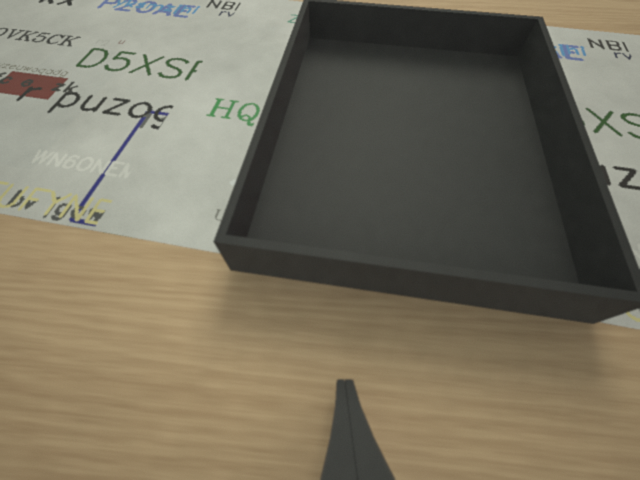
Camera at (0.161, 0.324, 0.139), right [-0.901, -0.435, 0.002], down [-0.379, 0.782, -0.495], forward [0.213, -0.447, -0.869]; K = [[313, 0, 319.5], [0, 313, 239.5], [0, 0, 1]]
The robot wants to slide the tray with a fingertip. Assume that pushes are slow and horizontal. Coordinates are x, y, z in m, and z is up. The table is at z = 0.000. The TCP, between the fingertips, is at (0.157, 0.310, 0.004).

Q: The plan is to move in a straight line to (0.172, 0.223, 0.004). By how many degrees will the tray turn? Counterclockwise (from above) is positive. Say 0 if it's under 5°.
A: 0
